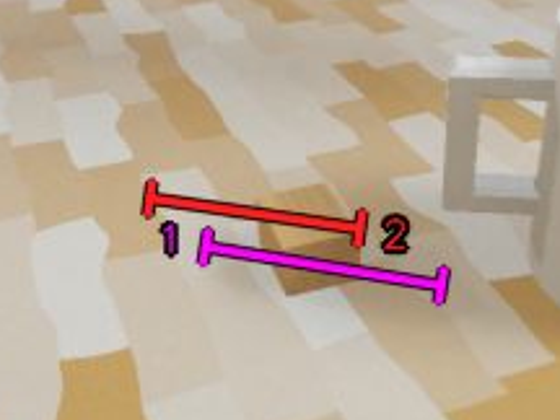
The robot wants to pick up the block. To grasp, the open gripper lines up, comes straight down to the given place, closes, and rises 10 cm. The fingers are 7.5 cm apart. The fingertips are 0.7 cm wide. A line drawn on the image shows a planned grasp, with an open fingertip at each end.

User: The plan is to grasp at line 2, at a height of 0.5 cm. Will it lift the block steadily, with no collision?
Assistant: No
